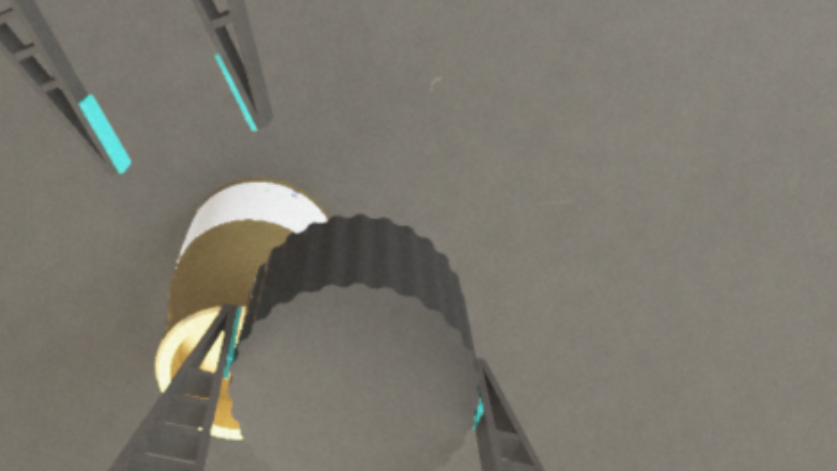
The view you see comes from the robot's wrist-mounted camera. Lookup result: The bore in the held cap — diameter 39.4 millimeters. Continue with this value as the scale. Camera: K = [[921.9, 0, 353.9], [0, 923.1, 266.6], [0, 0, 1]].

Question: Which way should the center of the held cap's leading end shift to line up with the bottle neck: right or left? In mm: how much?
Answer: left, 24 mm

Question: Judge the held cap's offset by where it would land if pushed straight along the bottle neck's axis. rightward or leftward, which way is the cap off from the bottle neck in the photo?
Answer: rightward

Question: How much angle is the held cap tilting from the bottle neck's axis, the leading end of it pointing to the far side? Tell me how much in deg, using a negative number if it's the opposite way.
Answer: 3

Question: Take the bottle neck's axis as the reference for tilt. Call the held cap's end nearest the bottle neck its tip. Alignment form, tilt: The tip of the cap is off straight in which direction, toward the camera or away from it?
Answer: The tip is off straight by 3° away from the camera.

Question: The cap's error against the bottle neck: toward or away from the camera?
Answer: Toward

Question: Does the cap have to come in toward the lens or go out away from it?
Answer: out
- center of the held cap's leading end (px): (356, 314)
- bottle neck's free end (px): (235, 377)
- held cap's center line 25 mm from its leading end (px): (354, 383)
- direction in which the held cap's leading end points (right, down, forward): [0.02, -0.43, 0.90]
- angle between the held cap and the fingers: 4°
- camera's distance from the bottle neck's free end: 22.1 cm
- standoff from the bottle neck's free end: 22 mm
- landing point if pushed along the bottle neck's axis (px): (356, 263)
